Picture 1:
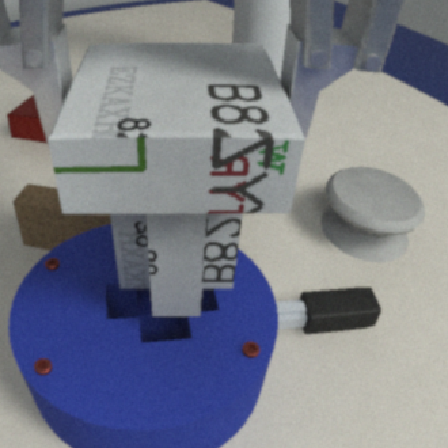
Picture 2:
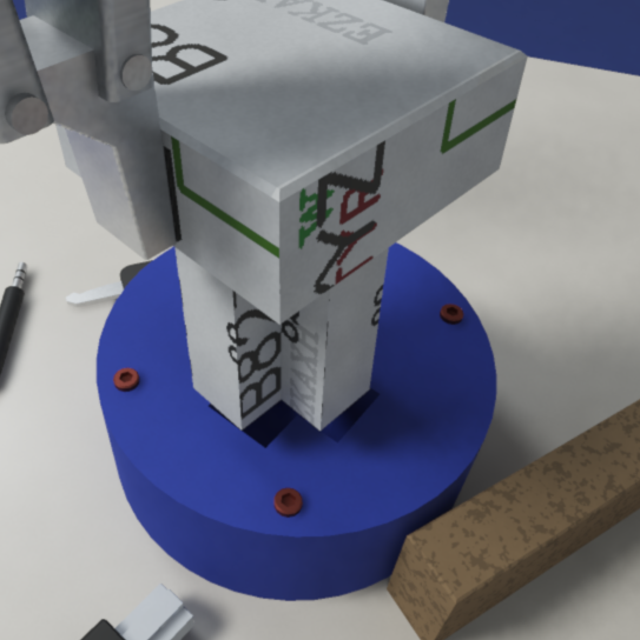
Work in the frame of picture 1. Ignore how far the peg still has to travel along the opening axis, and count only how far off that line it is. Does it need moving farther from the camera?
No.

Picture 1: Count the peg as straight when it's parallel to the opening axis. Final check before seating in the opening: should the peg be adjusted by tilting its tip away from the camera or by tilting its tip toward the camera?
It should be adjusted by tilting its tip 4° toward the camera.

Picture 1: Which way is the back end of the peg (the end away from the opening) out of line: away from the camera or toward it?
Toward it

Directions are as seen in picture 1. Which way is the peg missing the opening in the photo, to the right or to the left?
It's missing it to the right.

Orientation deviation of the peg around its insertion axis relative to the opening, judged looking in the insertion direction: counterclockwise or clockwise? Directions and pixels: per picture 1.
clockwise

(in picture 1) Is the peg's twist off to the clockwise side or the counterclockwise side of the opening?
clockwise

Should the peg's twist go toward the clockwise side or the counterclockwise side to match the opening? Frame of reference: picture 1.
counterclockwise
